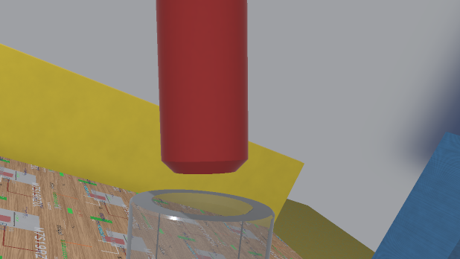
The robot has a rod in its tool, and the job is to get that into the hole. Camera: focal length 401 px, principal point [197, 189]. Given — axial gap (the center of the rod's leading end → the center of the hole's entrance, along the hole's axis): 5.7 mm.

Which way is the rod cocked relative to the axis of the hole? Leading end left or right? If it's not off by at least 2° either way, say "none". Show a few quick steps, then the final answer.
Leading end at [204, 171]
20 mm back along its center line: [202, 44]
If it were straight, that would be at [217, 43]
The difference has a component of 14.8 px left
At about 6.43 px/mm, that's 14.8 / 6.43 = 2.3 mm
Its rear end leans asin(2.3 / 20) = 7° that way, so its leading end points right
So: Right

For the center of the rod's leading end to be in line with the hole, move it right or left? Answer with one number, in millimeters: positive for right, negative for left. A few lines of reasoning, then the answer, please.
Leading end at [204, 171], hole at [202, 203]
Gap along the axis ≈ 5.7 mm
Pushed straight in, it lands at [201, 205]
Its miss has a component of 0.6 px left
Scale that way ≈ 5.96 px/mm
Offset = 0.6 / 5.96 = 0.1 mm
So: 0.1

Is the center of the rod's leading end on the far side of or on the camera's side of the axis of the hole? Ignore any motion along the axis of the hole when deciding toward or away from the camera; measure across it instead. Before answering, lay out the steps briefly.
Leading end at [204, 171], hole at [202, 203]
Gap along the axis ≈ 5.7 mm
Pushed straight in, it lands at [201, 205]
Its miss has a component of 2.5 px towards the camera
Scale that way ≈ 1.25 px/mm
Offset = 2.5 / 1.25 = 2.0 mm
So: Camera's side

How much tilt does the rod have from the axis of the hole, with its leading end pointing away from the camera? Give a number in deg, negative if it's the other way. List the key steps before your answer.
Leading end at [204, 171]
20 mm back along its center line: [202, 44]
If it were straight, that would be at [217, 43]
The difference has a component of 1.2 px away from the camera
At about 1.19 px/mm, that's 1.2 / 1.19 = 1.0 mm
Its rear end leans asin(1.0 / 20) = 3° that way, so its leading end points towards the camera
So: -3

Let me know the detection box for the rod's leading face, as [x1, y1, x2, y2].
[174, 169, 235, 174]

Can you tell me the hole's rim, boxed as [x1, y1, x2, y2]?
[159, 194, 245, 213]

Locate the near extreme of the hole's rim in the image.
[201, 212]

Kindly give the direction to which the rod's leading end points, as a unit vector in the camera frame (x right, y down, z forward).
[0.02, 0.99, 0.12]
